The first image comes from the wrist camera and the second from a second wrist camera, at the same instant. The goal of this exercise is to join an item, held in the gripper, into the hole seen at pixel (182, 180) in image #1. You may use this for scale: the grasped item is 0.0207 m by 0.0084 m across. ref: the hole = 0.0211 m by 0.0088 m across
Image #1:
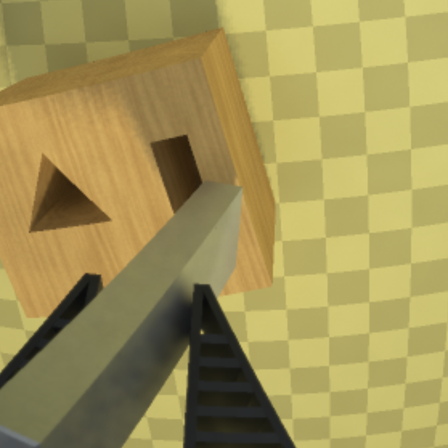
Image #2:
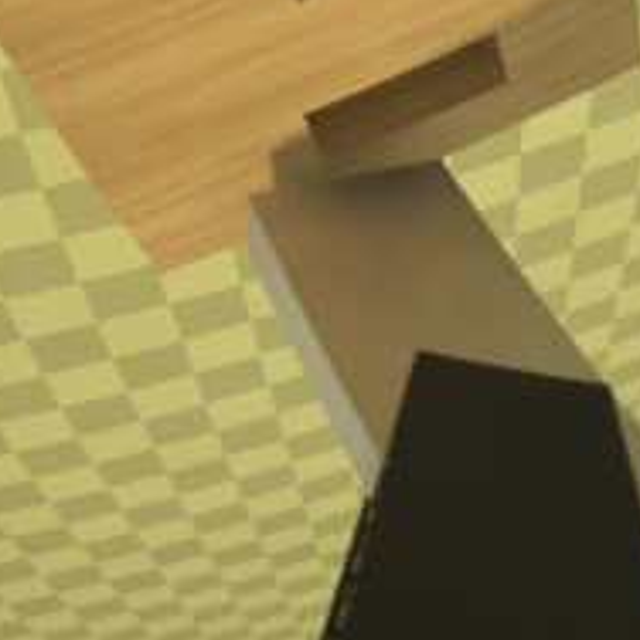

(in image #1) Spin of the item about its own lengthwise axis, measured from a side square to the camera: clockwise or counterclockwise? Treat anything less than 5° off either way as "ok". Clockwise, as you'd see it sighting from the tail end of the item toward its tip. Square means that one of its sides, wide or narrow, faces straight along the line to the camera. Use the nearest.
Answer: counterclockwise

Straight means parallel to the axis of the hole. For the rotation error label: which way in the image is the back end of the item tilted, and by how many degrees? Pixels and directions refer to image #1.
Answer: Left, 10.7°

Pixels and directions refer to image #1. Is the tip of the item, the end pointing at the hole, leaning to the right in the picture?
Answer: Yes

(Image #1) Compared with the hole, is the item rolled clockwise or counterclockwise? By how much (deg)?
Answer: clockwise, 20.2°

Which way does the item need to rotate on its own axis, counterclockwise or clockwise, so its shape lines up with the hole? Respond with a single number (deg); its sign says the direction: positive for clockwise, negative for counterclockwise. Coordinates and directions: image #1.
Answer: -20.2

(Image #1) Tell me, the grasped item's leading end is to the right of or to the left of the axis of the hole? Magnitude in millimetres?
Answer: right, 11.3 mm

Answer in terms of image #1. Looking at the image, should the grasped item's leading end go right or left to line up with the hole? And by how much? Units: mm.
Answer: left, 11.3 mm

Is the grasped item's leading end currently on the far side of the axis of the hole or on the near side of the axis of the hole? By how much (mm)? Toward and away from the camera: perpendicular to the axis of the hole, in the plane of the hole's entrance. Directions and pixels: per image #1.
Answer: far side, 5.5 mm
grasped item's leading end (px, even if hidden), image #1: (221, 224)
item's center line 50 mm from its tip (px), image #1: (123, 355)
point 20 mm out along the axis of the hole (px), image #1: (165, 218)
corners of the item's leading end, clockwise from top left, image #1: (207, 181), (241, 187), (234, 264), (202, 257)
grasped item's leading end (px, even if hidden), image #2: (343, 204)
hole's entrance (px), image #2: (409, 98)
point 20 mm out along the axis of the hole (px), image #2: (492, 247)
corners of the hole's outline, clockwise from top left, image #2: (302, 114), (495, 31), (508, 82), (325, 162)
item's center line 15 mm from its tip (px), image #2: (400, 301)
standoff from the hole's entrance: 4.4 mm
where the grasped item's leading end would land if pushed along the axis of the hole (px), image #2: (329, 173)
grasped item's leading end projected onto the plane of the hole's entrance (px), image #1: (223, 215)
